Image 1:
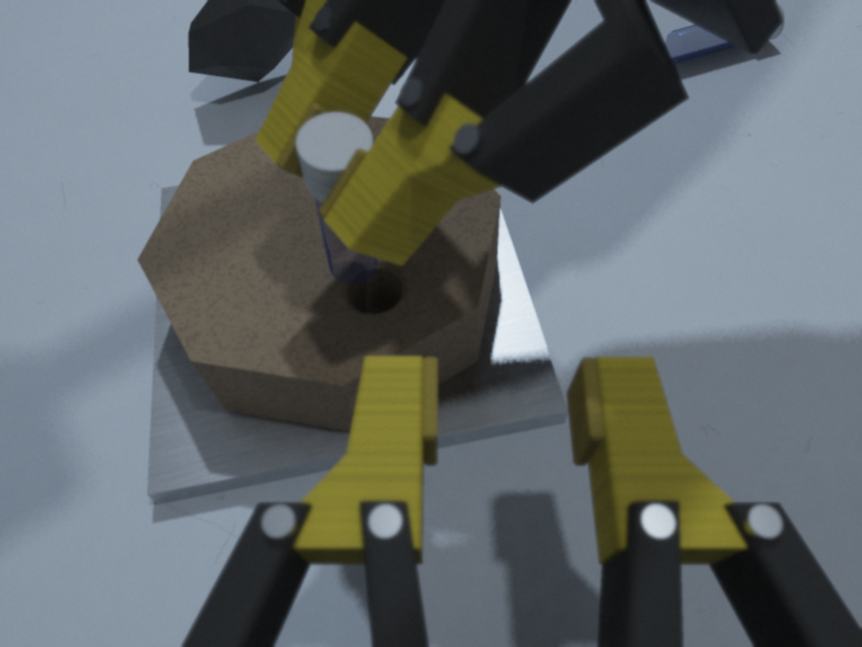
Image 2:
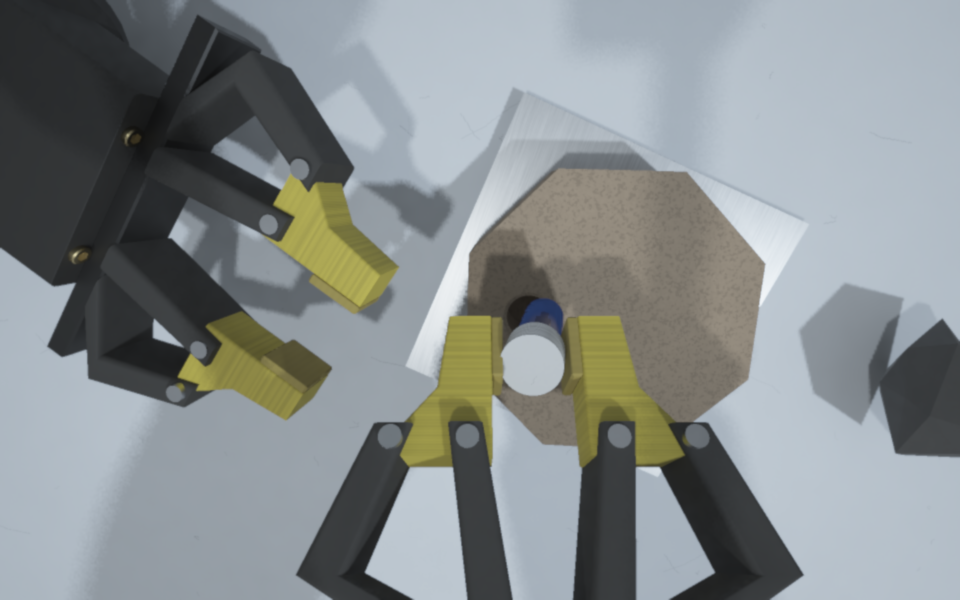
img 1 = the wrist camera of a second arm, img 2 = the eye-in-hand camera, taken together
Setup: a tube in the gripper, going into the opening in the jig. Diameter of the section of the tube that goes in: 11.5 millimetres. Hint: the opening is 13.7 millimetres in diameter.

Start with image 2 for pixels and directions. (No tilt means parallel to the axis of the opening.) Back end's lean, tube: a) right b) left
b
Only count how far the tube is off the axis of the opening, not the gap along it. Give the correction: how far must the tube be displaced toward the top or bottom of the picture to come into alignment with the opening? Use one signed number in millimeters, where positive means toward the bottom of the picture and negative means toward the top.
+2.2 mm
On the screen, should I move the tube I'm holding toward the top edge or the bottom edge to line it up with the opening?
bottom
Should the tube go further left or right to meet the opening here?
left
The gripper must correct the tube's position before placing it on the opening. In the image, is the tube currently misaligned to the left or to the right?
To the right
